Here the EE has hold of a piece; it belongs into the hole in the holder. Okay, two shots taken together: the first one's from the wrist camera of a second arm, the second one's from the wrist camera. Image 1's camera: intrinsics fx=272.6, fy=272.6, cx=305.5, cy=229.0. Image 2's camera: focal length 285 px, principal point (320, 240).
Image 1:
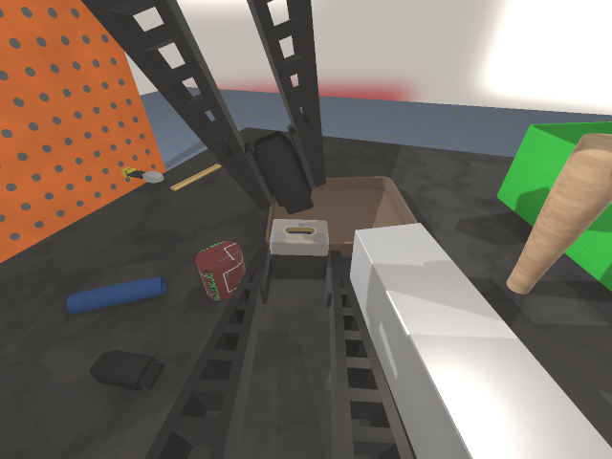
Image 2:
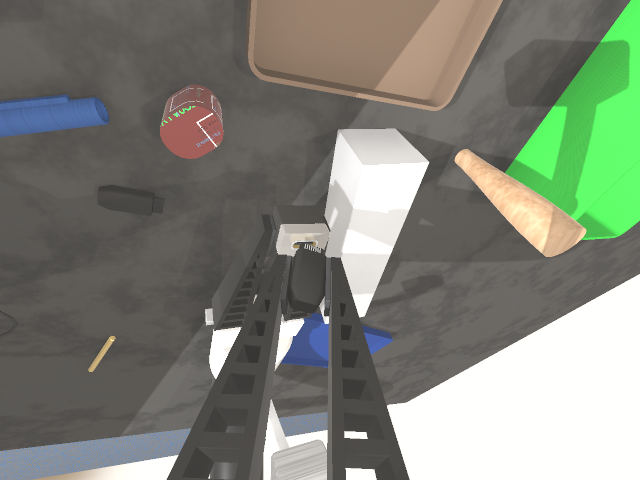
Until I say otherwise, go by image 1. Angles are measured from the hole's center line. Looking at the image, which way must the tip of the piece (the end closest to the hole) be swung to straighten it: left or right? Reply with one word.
left

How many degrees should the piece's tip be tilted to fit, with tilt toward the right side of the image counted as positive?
-22.9°

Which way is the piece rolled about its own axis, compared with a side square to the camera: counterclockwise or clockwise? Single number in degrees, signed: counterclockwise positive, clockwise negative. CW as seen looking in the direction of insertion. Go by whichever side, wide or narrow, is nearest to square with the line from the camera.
-17.5

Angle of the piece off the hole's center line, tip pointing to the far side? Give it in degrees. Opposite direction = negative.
0.7

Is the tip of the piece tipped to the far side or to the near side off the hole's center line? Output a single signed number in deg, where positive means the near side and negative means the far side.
-0.7

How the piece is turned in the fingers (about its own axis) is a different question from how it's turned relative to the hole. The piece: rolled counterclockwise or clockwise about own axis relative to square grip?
Clockwise

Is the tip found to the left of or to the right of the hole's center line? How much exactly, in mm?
Right, 0.2 mm

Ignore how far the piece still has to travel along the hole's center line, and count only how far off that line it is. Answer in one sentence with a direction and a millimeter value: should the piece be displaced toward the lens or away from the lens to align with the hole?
It should be displaced 5.8 mm toward the lens.

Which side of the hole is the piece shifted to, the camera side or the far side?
The far side, 5.8 mm.

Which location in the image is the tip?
(300, 209)

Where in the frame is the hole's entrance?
(299, 230)

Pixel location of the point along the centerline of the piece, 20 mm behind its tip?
(283, 172)

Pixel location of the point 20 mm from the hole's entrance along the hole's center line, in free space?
(300, 193)

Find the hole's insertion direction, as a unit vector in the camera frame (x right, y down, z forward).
[-0.04, 0.79, 0.61]

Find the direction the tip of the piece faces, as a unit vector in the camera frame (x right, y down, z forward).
[0.36, 0.73, 0.58]

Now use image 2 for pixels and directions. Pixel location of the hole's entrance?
(304, 244)

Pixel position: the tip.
(311, 248)

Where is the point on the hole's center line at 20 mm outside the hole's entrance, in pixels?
(315, 273)

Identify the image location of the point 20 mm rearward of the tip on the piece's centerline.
(307, 278)

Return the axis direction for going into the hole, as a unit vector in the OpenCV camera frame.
[-0.31, -0.70, 0.64]

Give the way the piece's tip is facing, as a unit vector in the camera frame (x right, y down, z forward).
[0.07, -0.67, 0.74]

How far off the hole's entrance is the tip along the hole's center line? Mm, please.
8.1 mm

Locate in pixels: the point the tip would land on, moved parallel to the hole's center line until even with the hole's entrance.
(307, 237)

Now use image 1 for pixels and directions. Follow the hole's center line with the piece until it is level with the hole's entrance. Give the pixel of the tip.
(300, 223)
